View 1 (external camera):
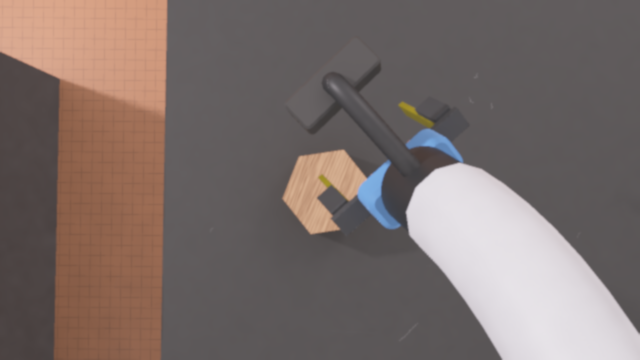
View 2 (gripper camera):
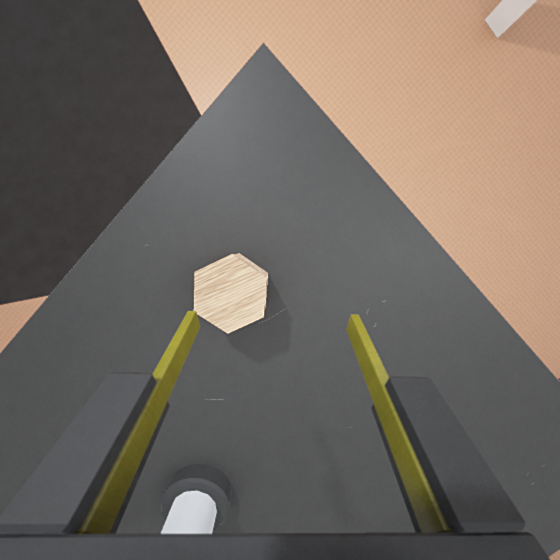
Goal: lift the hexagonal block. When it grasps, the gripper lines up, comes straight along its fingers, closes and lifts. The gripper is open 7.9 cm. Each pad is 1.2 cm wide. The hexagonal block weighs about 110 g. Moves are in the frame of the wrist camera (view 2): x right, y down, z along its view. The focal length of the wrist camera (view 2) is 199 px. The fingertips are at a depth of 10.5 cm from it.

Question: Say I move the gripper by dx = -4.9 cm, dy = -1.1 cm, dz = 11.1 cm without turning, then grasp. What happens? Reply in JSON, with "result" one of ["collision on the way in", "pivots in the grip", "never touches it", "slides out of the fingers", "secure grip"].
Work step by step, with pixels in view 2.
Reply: Open fingertips: [195, 288] and [268, 290]
Their height above the table: 2.3 cm
Way in: clear.
The fingers overlap it by 2.4 cm from their tips.
Width at the pads: 7.0 cm
Once gripped, the pads press on it head-on.
Weight: about 110 g
Center of mass: [234, 290]
The pads can hold that.
Answer: {"result": "secure grip"}
